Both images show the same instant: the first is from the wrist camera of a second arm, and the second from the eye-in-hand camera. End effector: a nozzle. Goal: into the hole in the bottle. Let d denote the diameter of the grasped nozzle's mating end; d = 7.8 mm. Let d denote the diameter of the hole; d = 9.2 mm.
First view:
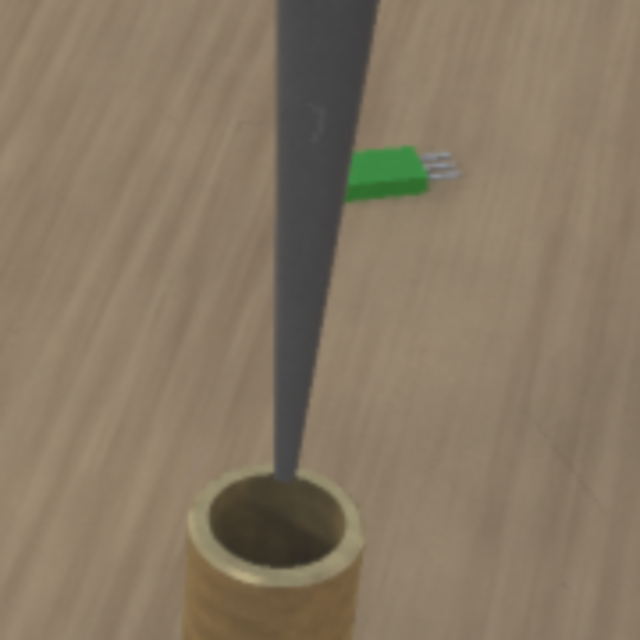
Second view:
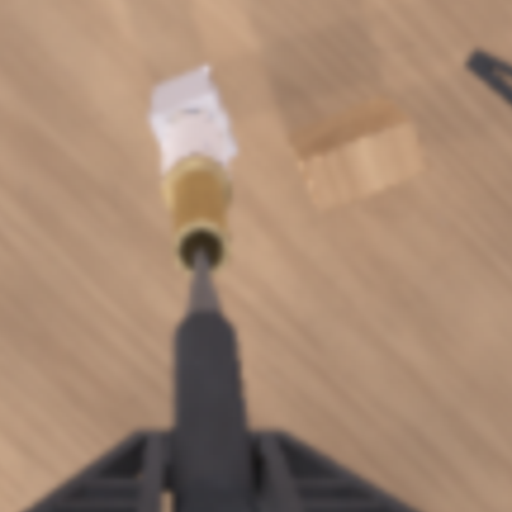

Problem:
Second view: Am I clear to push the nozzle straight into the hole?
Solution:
Yes. It's lined up and straight, so guide it straight in.
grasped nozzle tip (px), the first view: (284, 473)
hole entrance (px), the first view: (277, 520)
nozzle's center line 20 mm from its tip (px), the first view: (307, 226)
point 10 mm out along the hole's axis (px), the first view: (287, 405)
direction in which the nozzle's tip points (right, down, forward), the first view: [-0.09, 0.73, 0.68]
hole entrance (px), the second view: (201, 250)
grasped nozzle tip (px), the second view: (200, 253)
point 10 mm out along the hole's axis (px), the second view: (202, 264)
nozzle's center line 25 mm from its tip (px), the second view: (202, 289)
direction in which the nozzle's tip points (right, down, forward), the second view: [0.02, -0.25, 0.97]
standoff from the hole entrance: 4 mm
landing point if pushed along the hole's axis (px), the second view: (200, 248)
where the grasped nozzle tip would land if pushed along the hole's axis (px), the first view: (281, 515)
